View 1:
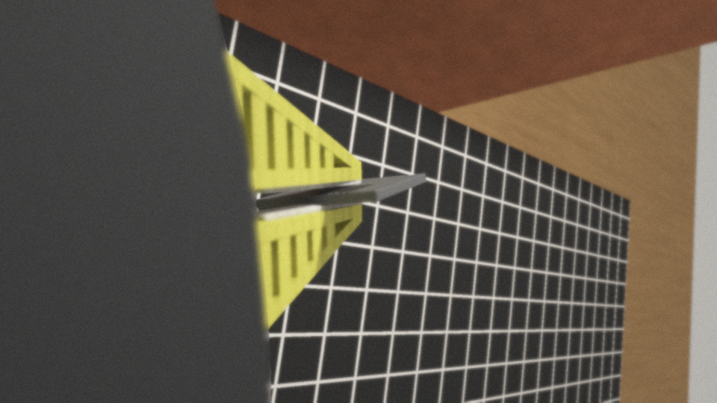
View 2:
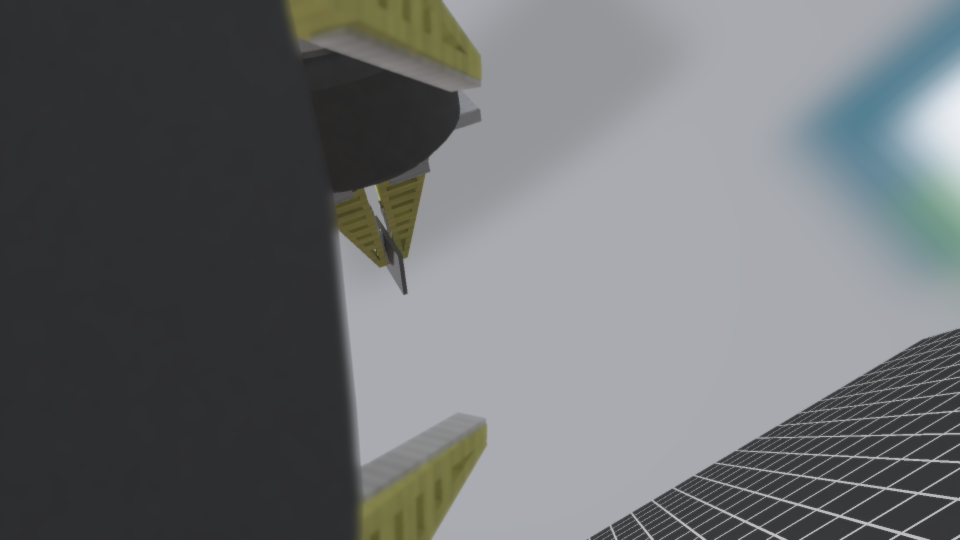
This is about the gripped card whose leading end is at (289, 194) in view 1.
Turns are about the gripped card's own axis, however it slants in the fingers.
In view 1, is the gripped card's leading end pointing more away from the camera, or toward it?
away
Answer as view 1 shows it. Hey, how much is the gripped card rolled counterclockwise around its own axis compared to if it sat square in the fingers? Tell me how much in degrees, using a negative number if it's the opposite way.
6
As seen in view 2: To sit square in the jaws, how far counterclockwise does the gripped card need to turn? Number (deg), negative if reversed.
6
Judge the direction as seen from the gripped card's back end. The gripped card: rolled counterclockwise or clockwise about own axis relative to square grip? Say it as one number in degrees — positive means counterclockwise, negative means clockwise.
6
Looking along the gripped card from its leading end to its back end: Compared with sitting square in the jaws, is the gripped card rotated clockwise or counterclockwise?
clockwise
